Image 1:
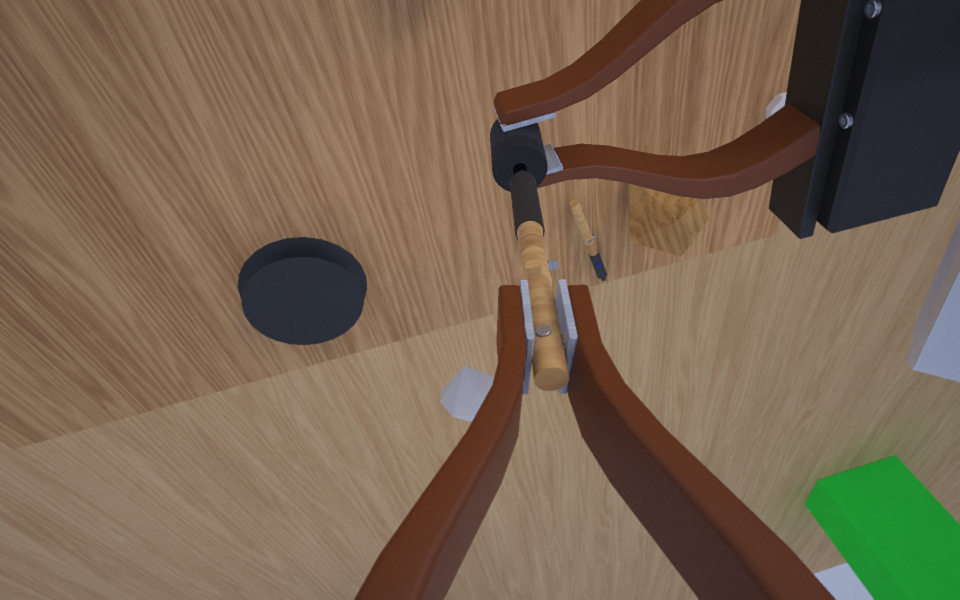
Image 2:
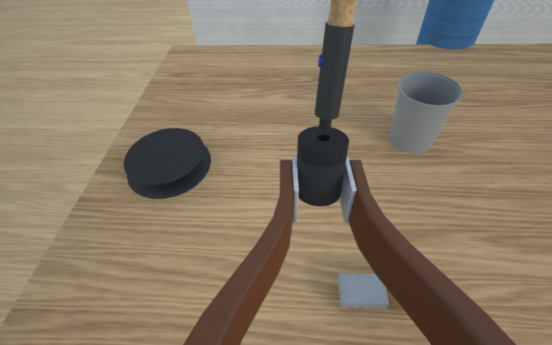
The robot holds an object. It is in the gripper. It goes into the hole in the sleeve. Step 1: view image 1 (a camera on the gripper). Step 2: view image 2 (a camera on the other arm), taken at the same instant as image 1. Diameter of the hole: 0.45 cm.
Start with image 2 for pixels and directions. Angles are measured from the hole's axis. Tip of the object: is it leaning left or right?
Left.

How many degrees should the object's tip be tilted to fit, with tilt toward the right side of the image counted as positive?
2°
